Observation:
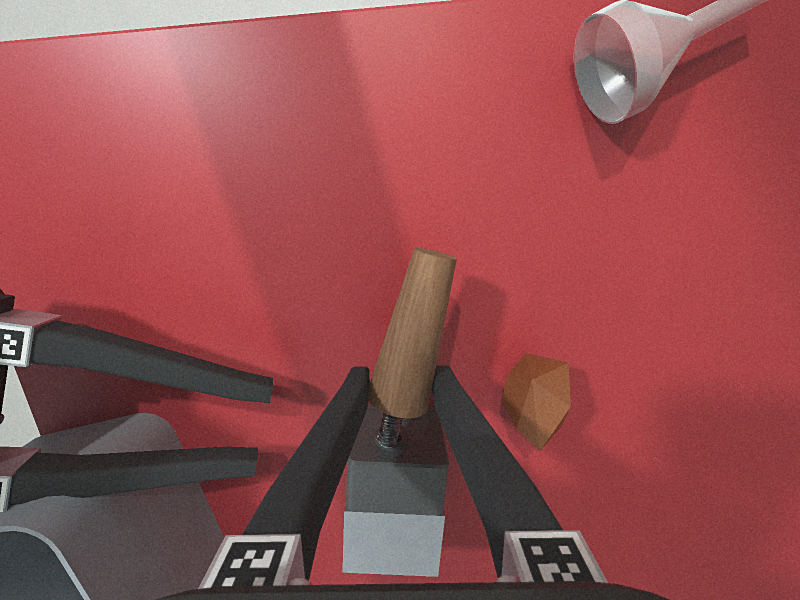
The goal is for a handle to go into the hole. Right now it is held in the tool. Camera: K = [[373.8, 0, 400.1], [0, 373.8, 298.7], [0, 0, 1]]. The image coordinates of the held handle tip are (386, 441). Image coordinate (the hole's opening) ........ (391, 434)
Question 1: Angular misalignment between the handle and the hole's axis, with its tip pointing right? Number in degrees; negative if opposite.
-10
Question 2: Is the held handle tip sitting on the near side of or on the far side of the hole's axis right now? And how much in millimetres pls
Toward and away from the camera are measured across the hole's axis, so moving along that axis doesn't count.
near side, 6.9 mm
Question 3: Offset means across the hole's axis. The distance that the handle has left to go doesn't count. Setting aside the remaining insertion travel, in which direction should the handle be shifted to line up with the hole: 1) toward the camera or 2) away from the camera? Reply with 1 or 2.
2
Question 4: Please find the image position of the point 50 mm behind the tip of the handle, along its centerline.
(410, 349)
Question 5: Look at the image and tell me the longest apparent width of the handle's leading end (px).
20 px
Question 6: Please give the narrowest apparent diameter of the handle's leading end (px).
12 px
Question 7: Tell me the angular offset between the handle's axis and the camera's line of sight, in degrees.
54 degrees
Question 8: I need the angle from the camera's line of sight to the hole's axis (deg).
55 degrees
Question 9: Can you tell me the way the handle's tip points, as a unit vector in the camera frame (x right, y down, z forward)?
[-0.23, 0.94, 0.26]
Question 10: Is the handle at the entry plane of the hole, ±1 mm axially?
yes
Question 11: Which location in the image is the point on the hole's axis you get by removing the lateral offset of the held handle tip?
(391, 433)
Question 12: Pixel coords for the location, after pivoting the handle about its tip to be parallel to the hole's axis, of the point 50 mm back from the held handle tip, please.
(392, 346)
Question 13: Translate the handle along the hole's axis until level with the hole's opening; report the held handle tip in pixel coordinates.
(386, 443)
